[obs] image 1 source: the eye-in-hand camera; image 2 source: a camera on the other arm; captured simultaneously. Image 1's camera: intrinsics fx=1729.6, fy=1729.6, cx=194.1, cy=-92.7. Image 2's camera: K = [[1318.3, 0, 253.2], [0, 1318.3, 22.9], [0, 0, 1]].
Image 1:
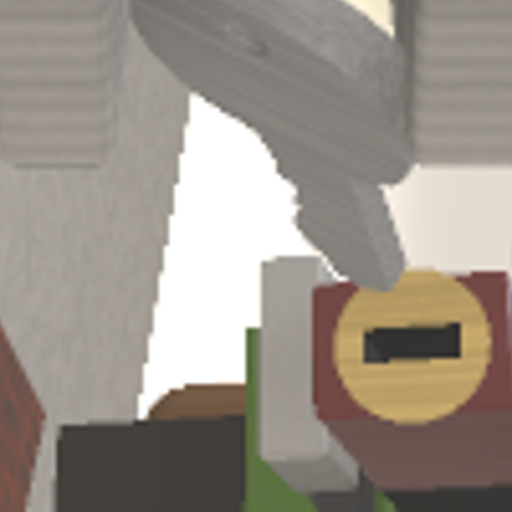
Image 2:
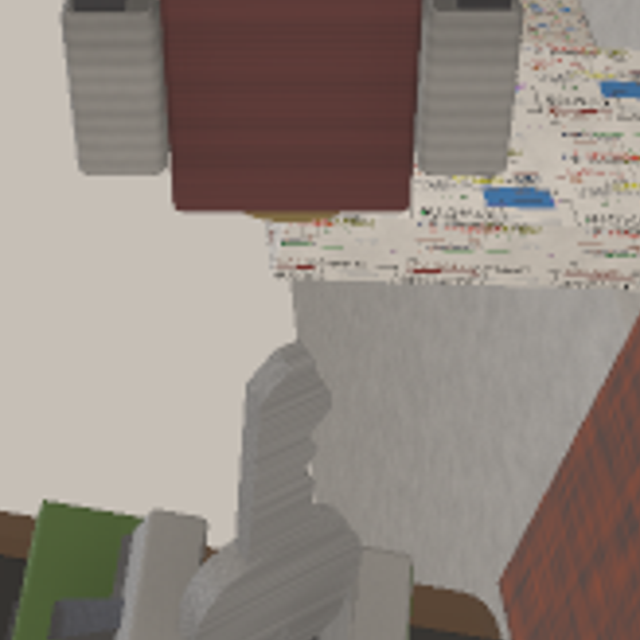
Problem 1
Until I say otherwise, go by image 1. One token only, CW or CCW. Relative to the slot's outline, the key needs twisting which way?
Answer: CCW
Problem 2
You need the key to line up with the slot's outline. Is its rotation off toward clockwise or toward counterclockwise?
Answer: It's off toward clockwise.
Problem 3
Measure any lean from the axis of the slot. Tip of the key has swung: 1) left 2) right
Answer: 1
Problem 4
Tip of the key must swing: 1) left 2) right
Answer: 2
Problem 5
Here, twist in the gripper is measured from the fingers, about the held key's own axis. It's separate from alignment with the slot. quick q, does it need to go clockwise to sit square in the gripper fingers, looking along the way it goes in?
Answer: no
